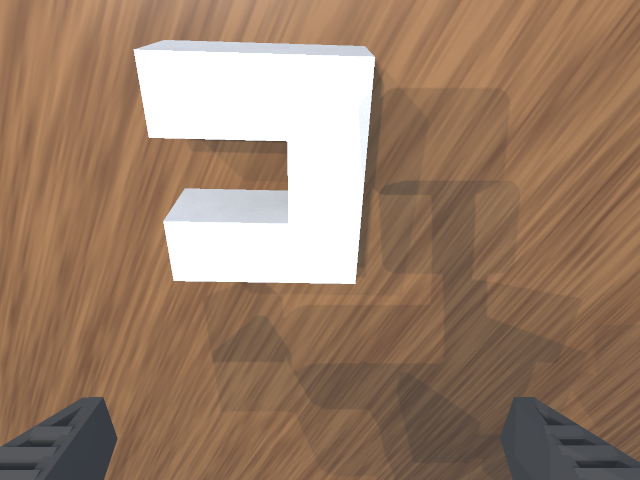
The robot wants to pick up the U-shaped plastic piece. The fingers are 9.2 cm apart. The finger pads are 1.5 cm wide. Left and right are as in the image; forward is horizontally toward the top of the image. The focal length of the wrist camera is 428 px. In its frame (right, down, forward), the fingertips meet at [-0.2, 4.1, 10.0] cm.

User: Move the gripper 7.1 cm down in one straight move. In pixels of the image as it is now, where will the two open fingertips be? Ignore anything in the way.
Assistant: [188, 255] and [433, 257]

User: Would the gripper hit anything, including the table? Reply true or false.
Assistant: false

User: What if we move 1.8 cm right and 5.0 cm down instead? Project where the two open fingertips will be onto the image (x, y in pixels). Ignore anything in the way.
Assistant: [228, 289] and [503, 290]

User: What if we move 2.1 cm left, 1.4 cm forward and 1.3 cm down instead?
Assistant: [31, 334] and [412, 335]
